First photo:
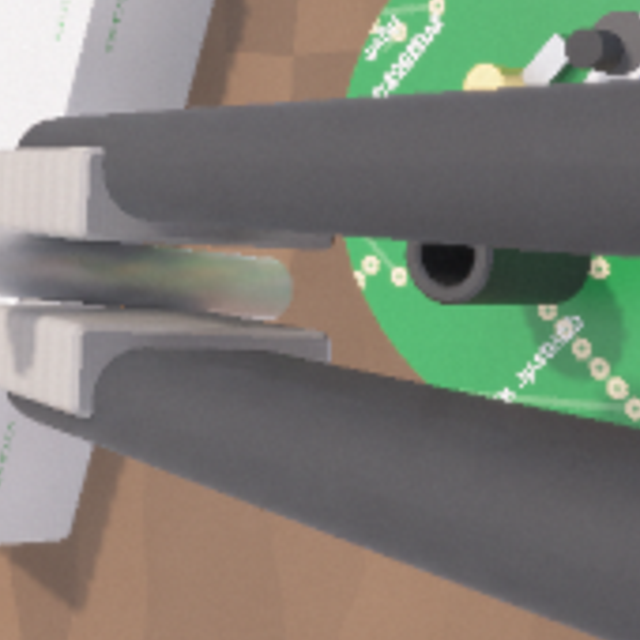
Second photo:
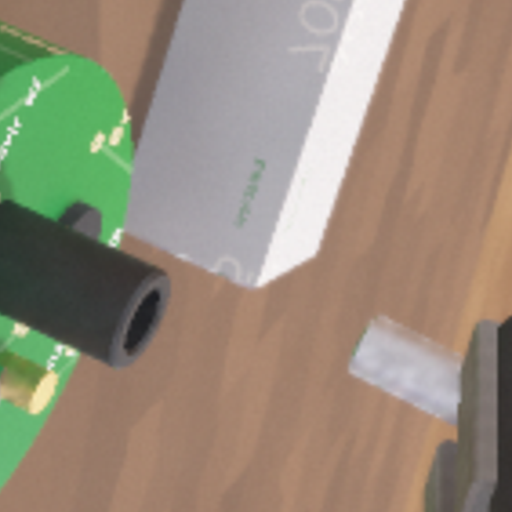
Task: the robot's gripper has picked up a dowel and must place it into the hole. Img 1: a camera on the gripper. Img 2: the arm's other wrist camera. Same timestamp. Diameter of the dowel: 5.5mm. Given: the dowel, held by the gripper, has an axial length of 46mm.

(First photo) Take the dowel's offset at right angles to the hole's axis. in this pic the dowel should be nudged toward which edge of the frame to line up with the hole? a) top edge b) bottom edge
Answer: a

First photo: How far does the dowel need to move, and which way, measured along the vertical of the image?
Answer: 3.4 mm toward the top

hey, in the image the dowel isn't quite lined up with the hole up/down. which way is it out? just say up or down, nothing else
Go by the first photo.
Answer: down

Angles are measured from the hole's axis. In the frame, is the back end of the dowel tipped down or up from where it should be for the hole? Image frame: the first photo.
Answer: up

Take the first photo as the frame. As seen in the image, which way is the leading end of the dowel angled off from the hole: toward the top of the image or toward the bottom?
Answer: bottom

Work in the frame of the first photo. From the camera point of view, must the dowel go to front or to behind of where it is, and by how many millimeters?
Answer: To front, 5.1 mm

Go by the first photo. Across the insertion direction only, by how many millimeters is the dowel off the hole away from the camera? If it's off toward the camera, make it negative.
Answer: +5.1 mm

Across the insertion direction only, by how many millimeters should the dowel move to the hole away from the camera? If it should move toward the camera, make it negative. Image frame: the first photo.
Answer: -5.1 mm
